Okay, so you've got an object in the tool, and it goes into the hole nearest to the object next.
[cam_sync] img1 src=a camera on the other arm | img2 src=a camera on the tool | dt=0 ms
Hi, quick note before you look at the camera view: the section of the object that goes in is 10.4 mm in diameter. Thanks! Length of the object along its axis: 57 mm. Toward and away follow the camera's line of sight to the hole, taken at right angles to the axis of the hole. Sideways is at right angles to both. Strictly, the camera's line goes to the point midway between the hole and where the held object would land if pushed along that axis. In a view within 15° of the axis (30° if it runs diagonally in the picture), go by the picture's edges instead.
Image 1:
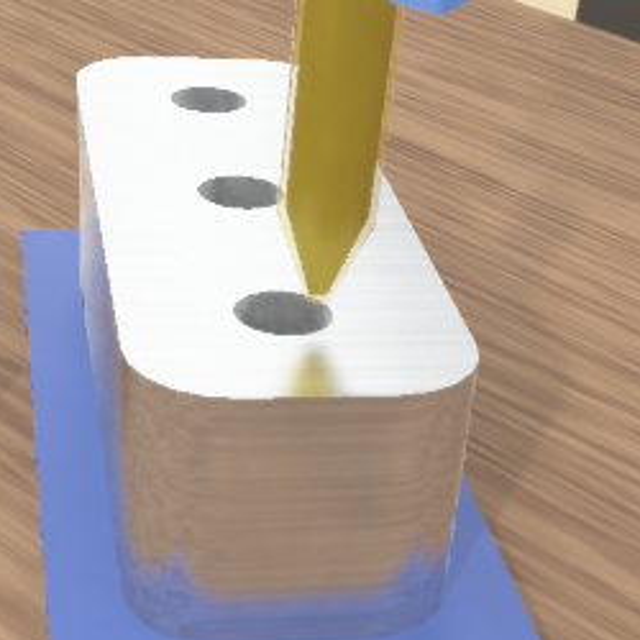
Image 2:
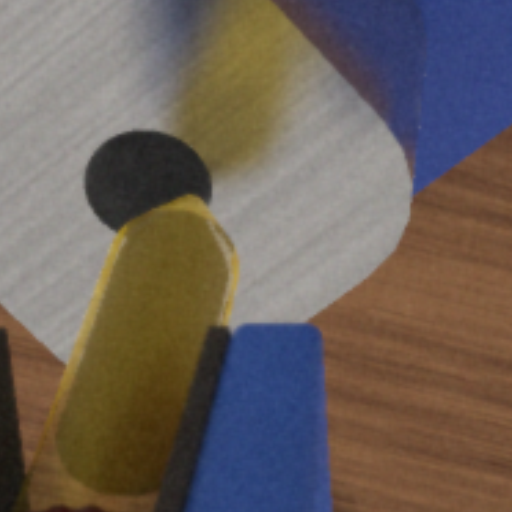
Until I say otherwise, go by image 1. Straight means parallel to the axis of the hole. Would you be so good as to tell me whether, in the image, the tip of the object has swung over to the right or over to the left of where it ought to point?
It has swung 1.8° over to the left.

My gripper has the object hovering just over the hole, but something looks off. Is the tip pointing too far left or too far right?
Too far left.

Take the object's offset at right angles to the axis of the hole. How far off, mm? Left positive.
-3.6 mm

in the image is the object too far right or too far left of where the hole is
too far right

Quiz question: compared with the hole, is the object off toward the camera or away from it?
Toward it
